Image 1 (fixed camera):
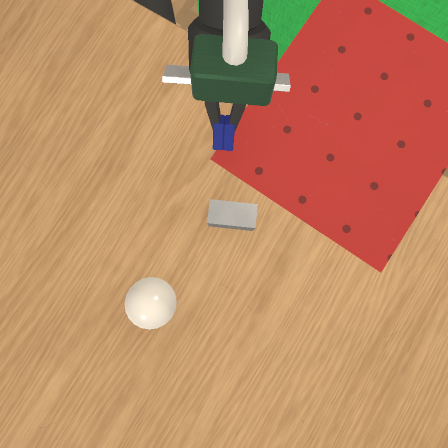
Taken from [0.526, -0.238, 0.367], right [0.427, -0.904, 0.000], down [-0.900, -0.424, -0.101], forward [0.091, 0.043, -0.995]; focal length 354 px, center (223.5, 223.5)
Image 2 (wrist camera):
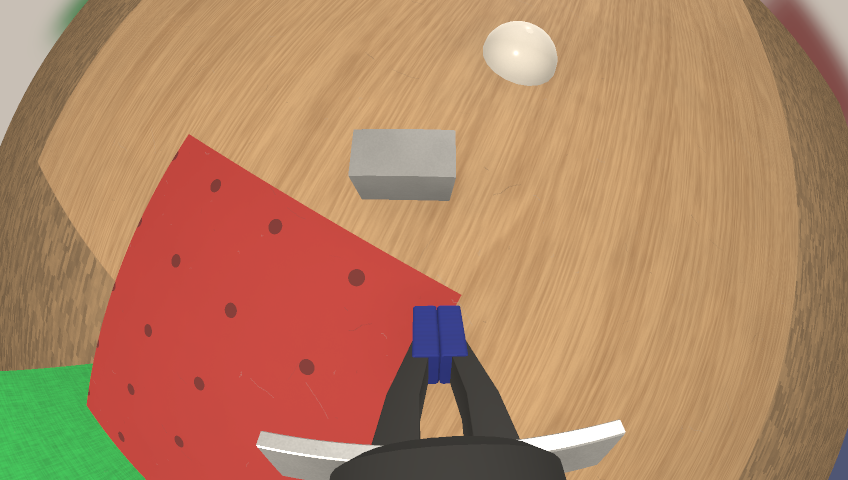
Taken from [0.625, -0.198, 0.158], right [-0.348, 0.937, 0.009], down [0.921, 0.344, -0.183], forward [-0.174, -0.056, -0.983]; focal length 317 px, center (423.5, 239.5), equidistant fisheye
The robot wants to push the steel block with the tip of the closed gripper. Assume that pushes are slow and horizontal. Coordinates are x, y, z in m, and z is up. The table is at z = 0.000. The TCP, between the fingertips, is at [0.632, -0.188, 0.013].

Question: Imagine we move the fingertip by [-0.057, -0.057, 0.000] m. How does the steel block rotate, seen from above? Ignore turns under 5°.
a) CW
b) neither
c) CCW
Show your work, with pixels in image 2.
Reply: The push goes from [436, 320] to [367, 168].
In image 2, it goes mostly up.
The center of mass is at [404, 166].
The push's line passes left of the center of mass.
Pushing up, left of the center of mass, turns it clockwise.
Answer: a

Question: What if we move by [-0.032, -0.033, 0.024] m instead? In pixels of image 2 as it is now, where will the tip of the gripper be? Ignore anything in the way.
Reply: [388, 218]
